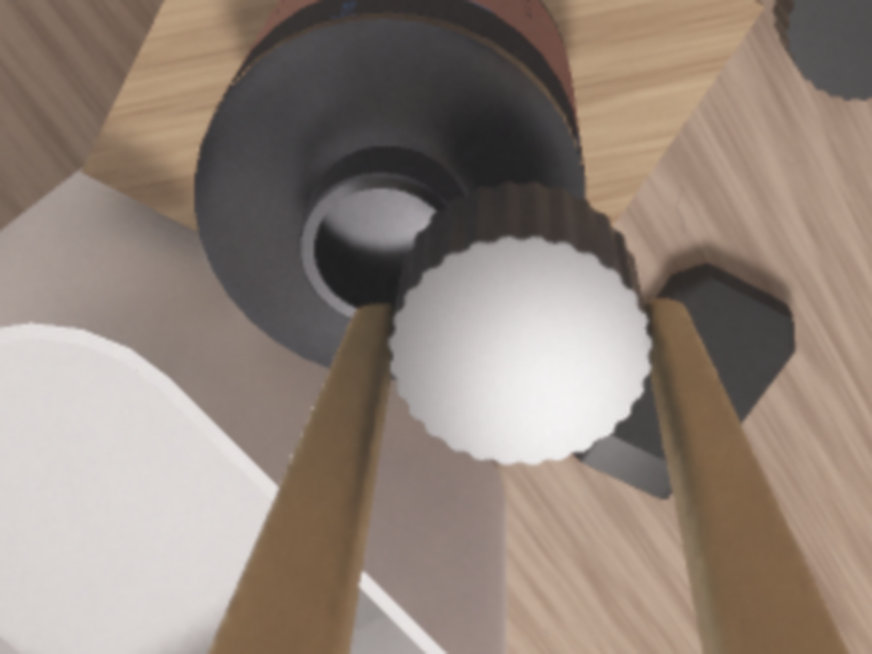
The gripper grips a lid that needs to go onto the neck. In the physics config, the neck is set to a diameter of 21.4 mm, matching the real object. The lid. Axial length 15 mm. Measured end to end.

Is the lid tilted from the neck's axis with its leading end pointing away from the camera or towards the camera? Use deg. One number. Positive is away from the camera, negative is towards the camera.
0
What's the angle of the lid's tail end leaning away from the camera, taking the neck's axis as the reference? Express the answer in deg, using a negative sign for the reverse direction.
0
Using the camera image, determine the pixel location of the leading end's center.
[519, 292]
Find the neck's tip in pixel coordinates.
[383, 253]
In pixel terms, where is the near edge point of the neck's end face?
[388, 178]
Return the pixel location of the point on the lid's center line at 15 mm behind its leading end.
[520, 355]
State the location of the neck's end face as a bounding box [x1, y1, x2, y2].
[301, 178, 464, 324]
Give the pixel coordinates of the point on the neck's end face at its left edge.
[301, 246]
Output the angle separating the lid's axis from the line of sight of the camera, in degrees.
27 degrees
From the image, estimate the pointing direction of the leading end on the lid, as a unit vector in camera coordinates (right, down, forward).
[-0.02, -0.45, 0.89]
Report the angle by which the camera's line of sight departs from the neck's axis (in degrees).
26 degrees
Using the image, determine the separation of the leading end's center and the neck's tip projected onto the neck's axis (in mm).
10.7 mm
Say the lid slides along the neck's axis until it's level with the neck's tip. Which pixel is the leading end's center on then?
[518, 253]
